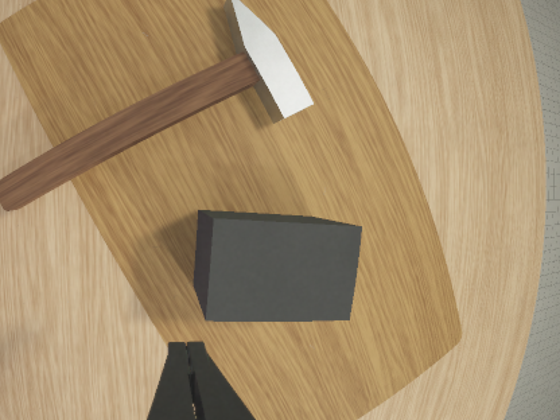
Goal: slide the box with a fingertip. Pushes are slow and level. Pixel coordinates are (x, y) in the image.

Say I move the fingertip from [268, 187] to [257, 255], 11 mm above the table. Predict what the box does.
It slides along with almost no turn.
